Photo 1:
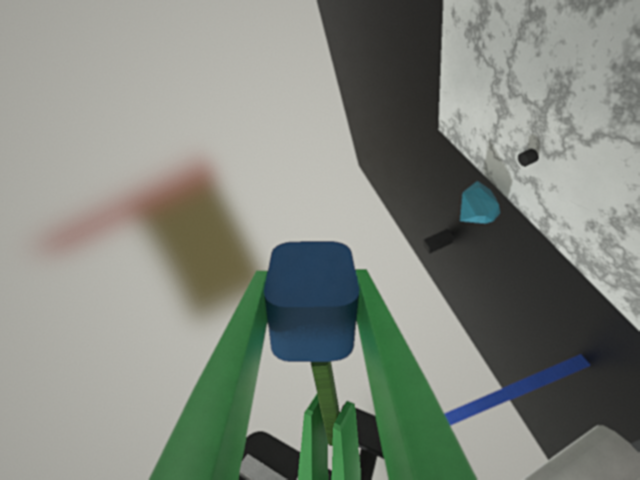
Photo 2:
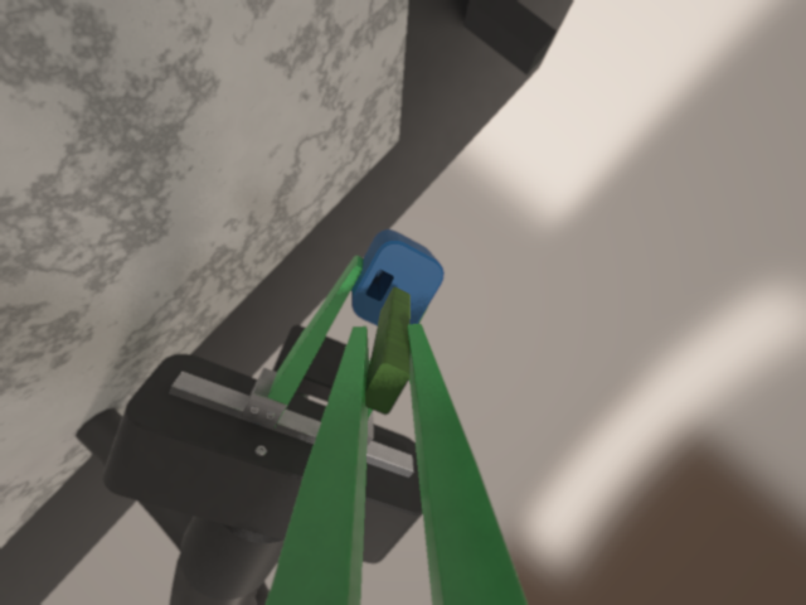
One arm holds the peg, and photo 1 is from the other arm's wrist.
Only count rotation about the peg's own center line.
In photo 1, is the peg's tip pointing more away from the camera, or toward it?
toward
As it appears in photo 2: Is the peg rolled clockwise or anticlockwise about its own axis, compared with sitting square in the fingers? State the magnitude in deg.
clockwise, 28.0°
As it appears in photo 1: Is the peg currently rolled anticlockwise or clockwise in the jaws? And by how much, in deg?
anticlockwise, 28.0°
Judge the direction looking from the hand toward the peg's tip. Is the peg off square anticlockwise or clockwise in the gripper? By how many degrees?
clockwise, 28.0°
